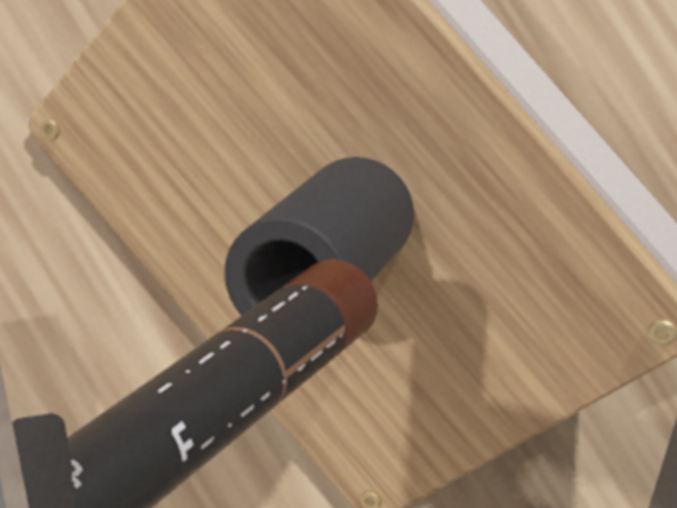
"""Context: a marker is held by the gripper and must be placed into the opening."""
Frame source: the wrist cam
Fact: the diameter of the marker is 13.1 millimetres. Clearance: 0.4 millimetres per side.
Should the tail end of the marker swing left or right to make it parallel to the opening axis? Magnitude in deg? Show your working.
Leading end at (340, 298)
50 mm back along its center line: (157, 436)
If it were straight, that would be at (204, 442)
The difference has a component of 49.6 px left
At about 7.62 px/mm, that's 49.6 / 7.62 = 6.5 mm
Its tail end leans asin(6.5 / 50) = 7° that way, so its leading end points right
=> 7° right

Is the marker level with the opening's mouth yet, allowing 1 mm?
no
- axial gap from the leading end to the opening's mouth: 7.4 mm
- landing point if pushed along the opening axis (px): (356, 281)
